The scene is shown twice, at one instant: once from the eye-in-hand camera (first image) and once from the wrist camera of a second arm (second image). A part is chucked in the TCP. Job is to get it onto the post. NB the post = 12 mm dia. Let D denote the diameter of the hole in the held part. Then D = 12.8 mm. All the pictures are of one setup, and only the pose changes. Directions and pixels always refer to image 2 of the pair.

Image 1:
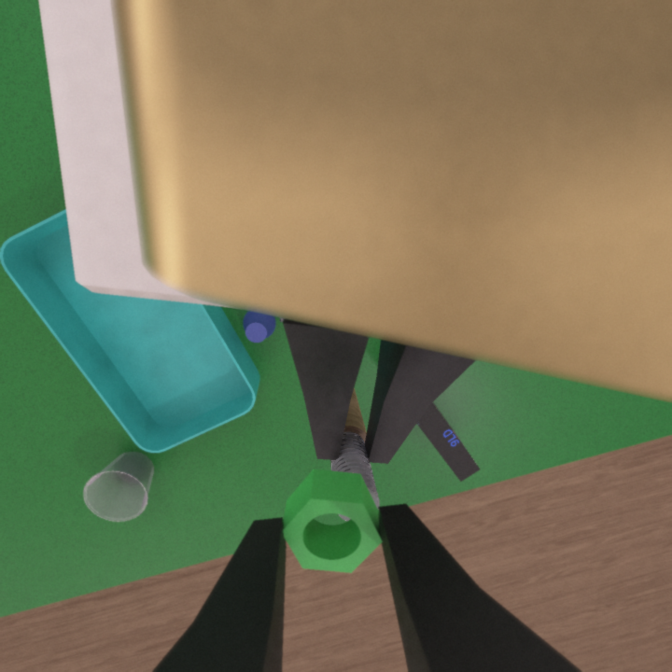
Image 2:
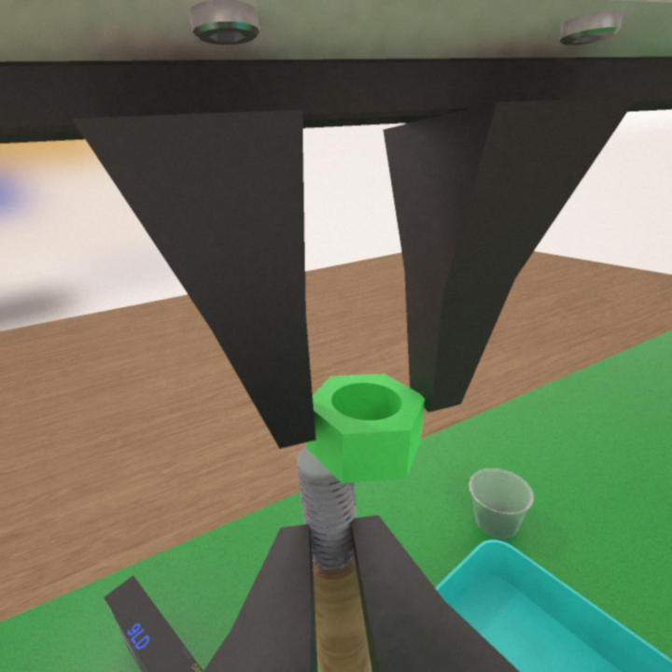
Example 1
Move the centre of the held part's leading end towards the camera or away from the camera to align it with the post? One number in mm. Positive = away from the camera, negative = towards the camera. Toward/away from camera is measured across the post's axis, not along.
+4.5

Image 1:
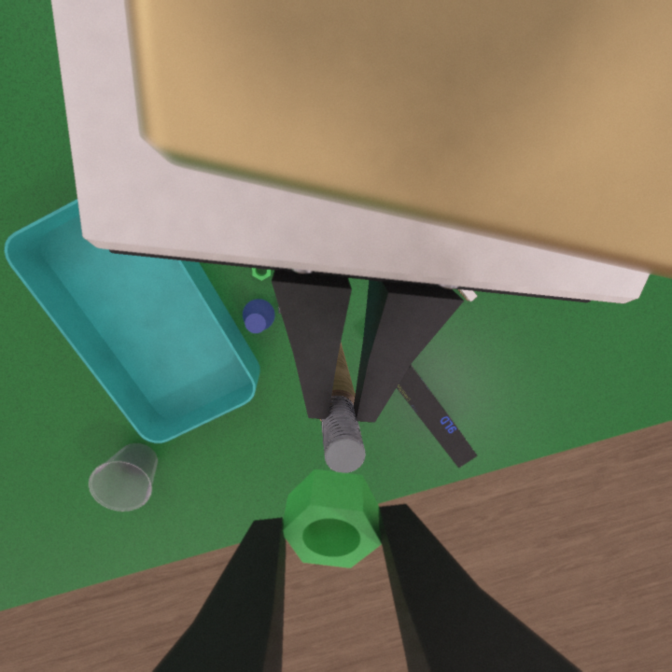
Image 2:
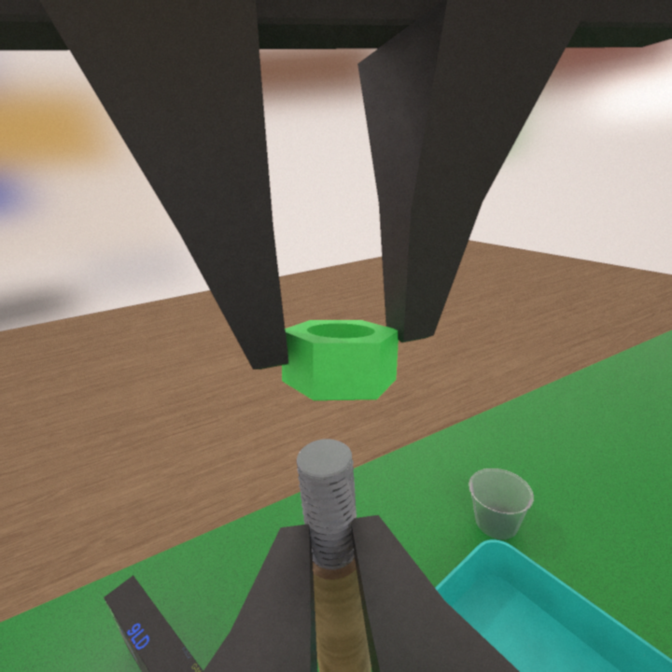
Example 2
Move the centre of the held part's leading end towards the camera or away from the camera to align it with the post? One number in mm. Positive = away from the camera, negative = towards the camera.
-1.0
